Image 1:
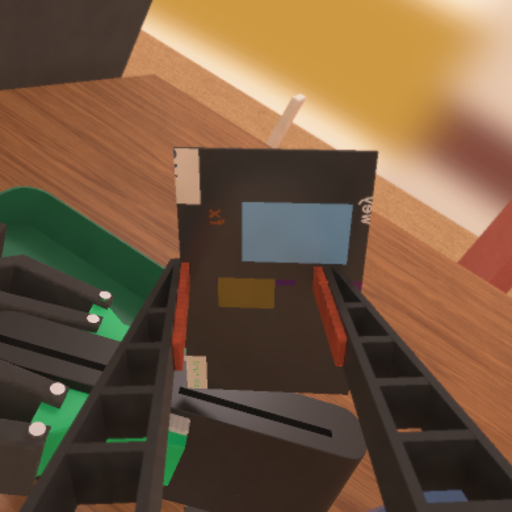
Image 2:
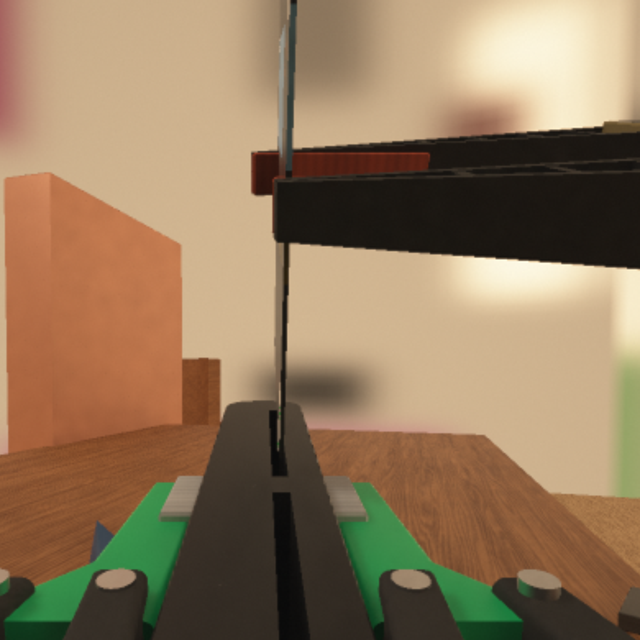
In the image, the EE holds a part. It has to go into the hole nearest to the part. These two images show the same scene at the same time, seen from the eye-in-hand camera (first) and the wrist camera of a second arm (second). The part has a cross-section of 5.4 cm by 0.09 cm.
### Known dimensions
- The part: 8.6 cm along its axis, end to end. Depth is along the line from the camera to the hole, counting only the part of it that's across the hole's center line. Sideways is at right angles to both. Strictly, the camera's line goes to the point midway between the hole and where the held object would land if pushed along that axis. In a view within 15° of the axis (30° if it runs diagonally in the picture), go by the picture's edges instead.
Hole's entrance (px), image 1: x=256, y=412
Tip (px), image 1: x=267, y=390
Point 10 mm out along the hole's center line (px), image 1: x=266, y=392
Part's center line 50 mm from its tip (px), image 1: x=271, y=264
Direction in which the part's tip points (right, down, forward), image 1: [0.00, 0.90, 0.43]
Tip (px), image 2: x=278, y=390
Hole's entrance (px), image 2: x=276, y=435
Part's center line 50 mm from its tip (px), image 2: x=282, y=160
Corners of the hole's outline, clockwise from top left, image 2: x=268, y=409, x=279, y=409, x=288, y=476, x=271, y=476
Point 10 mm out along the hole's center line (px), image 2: x=276, y=395
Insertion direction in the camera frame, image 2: [0.00, 0.98, 0.19]
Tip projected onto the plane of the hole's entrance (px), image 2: x=277, y=435
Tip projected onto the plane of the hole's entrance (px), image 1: x=256, y=413
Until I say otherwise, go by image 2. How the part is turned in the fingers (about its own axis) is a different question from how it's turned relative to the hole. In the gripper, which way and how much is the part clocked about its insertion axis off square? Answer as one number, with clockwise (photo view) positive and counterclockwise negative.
5.7°
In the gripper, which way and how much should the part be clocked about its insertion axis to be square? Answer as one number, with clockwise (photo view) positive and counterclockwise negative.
-5.7°
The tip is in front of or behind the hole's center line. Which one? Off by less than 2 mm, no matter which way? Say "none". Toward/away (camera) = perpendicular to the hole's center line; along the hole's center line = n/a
none
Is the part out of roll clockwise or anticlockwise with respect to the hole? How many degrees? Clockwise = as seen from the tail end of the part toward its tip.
Clockwise, 0.1 degrees
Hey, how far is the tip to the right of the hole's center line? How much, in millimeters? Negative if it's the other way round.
0
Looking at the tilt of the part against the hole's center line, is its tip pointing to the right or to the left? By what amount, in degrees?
Left, 0.7 degrees
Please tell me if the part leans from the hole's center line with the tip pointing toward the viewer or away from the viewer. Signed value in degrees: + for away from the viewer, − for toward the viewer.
18.4
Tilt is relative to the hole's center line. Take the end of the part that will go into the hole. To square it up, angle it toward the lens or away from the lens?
Toward the lens
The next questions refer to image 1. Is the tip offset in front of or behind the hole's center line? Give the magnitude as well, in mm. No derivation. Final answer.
0 mm
